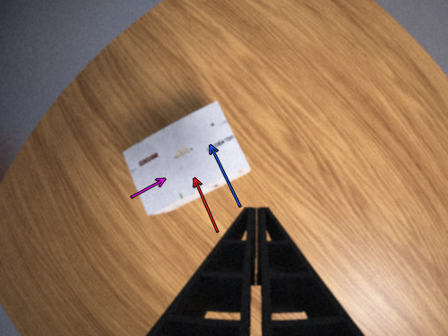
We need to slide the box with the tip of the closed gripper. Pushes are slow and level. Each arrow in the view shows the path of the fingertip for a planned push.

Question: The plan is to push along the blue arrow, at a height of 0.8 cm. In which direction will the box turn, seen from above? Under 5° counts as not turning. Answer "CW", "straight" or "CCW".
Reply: CCW

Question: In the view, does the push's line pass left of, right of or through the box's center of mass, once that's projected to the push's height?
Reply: Right of it

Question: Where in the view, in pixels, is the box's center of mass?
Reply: [190, 162]

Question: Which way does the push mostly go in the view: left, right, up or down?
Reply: up
